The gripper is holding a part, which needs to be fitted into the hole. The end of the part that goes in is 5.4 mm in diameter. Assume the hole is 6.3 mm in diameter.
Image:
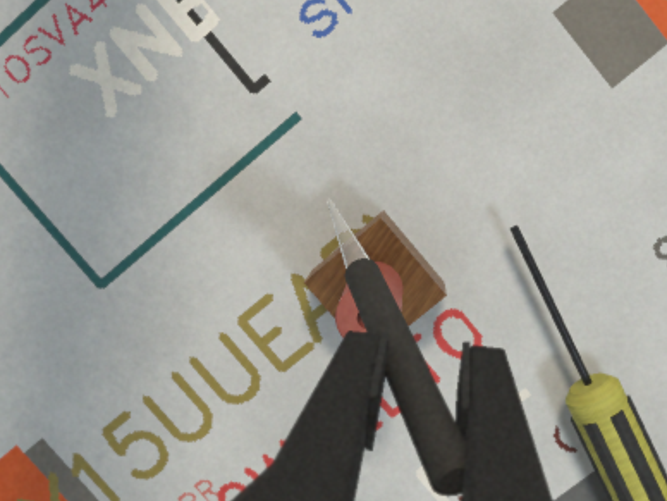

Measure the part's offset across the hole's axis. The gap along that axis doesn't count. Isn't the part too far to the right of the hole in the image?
No

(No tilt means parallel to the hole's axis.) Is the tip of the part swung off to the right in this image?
No.

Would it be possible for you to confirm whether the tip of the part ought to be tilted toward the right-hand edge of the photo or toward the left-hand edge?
It ought to be tilted toward the right-hand edge.

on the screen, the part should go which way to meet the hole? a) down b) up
a

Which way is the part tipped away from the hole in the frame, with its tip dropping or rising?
rising

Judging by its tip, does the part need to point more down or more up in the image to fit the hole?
down

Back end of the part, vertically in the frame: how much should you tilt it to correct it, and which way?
18°, up
